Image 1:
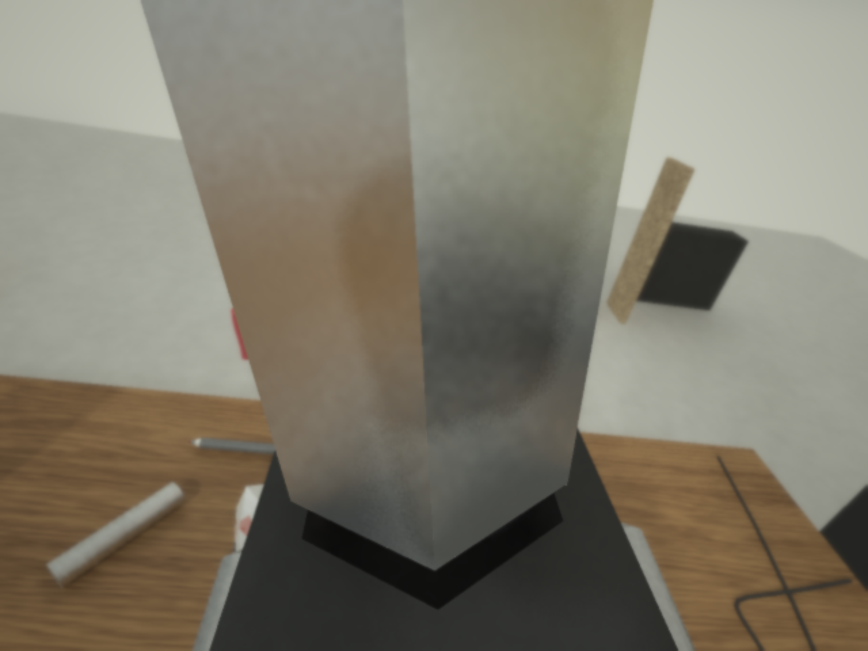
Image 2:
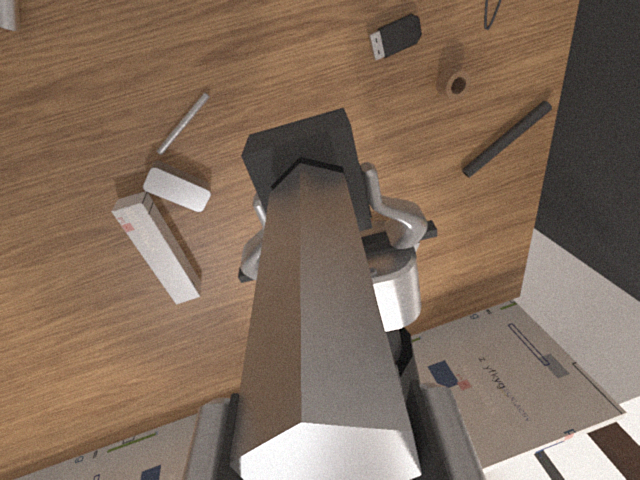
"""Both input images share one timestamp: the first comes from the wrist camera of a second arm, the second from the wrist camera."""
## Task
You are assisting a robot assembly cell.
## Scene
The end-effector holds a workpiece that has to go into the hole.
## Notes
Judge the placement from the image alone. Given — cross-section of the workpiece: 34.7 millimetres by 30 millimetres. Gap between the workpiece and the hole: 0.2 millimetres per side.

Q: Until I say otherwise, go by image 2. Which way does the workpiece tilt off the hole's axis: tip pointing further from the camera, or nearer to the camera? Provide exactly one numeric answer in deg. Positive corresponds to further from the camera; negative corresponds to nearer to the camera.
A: 0
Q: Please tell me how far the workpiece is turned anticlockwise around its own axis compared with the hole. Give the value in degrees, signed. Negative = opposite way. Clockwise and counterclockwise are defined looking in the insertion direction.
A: 0
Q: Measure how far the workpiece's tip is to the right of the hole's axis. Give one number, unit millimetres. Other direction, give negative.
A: -0.1
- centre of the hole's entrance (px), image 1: (430, 469)
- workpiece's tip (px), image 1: (427, 434)
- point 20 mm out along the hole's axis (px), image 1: (423, 344)
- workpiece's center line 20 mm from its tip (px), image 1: (419, 291)
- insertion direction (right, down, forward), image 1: [0.03, 0.85, 0.52]
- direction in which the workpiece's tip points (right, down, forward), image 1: [0.03, 0.85, 0.52]
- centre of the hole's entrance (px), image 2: (312, 195)
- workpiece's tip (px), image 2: (312, 202)
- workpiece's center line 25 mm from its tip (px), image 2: (314, 238)
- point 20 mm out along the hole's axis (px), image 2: (313, 220)
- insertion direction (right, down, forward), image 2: [-0.05, -0.59, 0.81]
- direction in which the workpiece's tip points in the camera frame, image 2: [-0.05, -0.58, 0.81]
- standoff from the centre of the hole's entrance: 6.3 mm
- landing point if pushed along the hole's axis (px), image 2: (311, 194)
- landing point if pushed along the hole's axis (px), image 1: (429, 469)
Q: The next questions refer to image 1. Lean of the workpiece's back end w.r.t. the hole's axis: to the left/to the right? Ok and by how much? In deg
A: 0°
